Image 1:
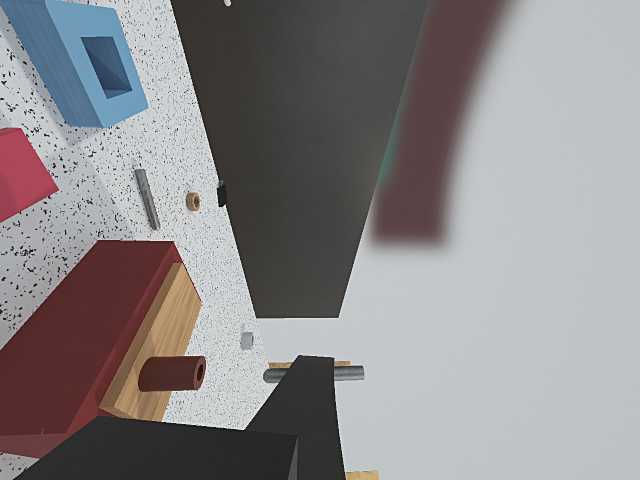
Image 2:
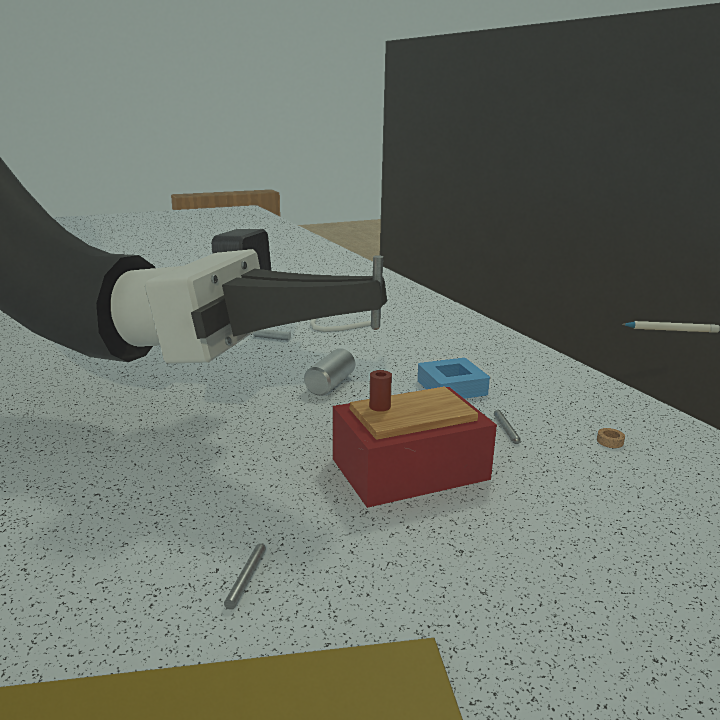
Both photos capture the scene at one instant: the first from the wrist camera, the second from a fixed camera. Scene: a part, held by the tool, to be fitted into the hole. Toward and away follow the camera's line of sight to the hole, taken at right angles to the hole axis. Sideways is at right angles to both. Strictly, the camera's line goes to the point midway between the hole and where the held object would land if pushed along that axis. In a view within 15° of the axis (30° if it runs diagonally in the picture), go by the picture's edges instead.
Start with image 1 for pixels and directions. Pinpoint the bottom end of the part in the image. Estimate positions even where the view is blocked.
(263, 376)
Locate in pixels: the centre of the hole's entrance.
(200, 372)
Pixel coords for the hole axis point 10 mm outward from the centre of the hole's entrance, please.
(225, 371)
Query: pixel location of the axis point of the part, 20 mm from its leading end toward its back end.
(313, 374)
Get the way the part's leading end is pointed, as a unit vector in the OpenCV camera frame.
[-1.00, -0.02, -0.10]
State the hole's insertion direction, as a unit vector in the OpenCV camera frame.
[-1.00, -0.02, -0.08]
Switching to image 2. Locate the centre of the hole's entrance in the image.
(380, 374)
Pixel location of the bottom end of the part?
(375, 329)
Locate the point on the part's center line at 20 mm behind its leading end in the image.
(376, 294)
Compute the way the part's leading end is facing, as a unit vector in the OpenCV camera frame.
[-0.03, 0.92, 0.38]
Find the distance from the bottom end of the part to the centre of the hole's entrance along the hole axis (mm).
26 mm
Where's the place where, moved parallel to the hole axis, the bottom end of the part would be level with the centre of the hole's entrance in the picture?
(374, 373)
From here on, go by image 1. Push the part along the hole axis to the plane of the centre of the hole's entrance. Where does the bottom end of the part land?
(195, 377)
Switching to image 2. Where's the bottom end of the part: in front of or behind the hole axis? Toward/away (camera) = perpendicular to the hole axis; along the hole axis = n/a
Behind
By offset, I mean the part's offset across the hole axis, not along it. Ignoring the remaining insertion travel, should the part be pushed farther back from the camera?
No.
